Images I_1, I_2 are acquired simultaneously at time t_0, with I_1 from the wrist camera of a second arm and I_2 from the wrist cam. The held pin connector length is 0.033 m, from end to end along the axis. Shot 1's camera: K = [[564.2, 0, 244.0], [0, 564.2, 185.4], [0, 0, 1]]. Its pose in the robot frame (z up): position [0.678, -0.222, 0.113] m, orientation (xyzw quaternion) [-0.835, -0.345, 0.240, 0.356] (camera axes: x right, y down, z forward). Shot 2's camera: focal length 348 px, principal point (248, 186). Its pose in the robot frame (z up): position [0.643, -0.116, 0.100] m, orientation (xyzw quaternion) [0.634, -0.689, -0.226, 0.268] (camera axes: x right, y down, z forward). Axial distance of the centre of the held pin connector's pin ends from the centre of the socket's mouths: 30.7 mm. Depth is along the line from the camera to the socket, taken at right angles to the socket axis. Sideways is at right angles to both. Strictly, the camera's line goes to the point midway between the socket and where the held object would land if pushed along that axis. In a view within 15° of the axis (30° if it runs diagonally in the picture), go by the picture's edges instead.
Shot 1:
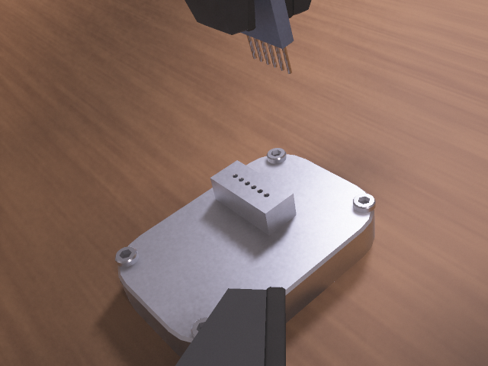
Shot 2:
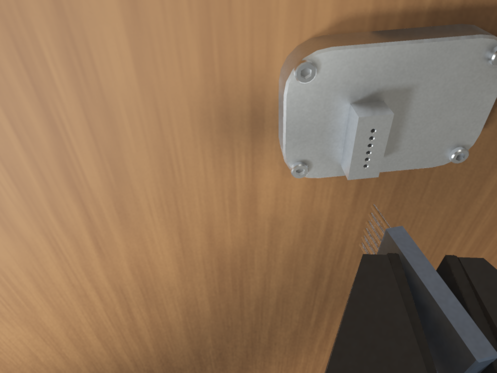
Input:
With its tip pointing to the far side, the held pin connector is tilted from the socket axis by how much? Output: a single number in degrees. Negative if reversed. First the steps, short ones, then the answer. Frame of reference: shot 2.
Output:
If it were straight, the held pin connector would be seen about 52° from end-on
It's seen about 56° from end-on
Its tail end leans 56 - 52 = 4° to the far side, so its tip points to the near side
So: -4

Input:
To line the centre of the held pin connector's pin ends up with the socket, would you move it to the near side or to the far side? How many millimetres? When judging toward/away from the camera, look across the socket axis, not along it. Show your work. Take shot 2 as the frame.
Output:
Shot 2: tip at (366, 226), socket at (369, 149)
Shot 1: tip at (272, 64), socket at (250, 185)
Let g be the gap along the axis, d the offset away from shot 2's camera, and s the offset to the right in shot 2
s ≈ -9.5 mm
In shot 2 it looks 14.7 mm out along the axis: 0.67 g + 0.75 d + 0.05 s = 14.7
In shot 1 it looks 10.6 mm across the axis (right is positive): -0.9 d - 0.44 s = 10.6
Solving: g = 30.6 mm, d = -7.1 mm
So: far side, 7.1 mm
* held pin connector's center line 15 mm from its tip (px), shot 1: (256, 8)
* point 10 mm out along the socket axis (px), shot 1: (244, 155)
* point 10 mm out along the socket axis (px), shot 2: (381, 170)
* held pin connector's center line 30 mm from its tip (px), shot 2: (451, 359)
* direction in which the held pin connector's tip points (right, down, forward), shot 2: [-0.21, -0.64, 0.74]
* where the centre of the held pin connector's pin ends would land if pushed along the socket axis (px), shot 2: (330, 148)
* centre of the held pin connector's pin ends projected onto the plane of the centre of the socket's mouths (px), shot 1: (286, 165)
